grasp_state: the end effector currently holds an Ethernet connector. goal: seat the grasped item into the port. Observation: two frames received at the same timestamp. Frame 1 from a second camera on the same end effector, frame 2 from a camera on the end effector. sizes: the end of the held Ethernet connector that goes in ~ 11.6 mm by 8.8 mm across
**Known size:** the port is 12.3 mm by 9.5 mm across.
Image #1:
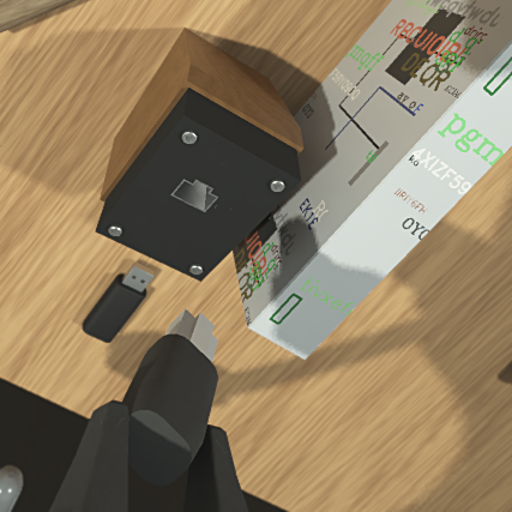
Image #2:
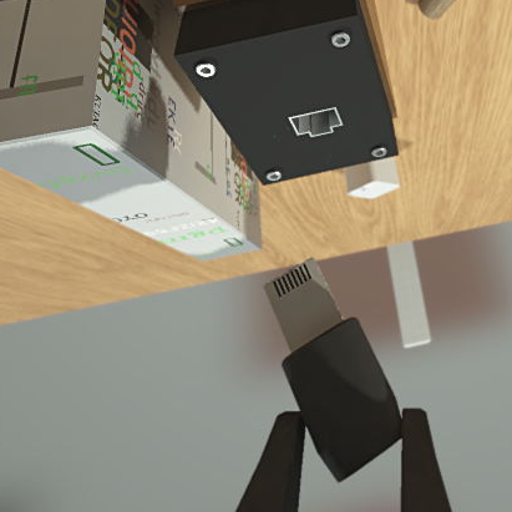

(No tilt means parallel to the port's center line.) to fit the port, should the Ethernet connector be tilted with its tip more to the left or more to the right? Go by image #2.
right

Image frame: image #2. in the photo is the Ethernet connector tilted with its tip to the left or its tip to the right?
left

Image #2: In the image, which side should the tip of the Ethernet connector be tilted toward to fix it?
Right

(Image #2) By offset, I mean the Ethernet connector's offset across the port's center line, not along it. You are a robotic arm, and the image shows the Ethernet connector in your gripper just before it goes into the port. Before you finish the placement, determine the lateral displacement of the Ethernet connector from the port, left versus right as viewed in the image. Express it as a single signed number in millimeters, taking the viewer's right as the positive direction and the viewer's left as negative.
-7 mm

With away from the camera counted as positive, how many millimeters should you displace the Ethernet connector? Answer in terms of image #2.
2 mm

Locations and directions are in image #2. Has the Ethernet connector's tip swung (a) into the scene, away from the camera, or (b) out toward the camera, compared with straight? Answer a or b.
b

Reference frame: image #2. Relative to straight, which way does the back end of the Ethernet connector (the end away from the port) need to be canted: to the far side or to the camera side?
Camera side

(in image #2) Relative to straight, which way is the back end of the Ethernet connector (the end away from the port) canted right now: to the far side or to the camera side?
Far side
